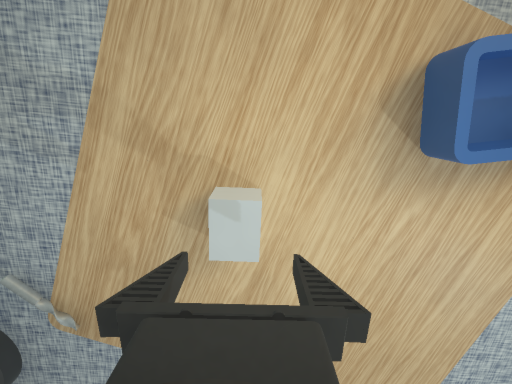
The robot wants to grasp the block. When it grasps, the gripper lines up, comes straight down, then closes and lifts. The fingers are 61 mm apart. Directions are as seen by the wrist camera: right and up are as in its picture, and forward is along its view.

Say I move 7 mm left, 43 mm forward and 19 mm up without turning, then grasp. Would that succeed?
Yes.

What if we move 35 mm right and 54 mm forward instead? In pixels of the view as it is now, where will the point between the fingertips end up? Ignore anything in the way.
[288, 242]

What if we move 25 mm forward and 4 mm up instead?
[242, 245]
